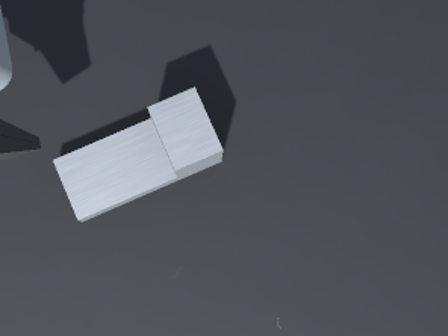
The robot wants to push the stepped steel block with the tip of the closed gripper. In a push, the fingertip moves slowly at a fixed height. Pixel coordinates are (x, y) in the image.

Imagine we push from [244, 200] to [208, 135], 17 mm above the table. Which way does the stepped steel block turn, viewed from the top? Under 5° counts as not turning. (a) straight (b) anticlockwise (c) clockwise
b
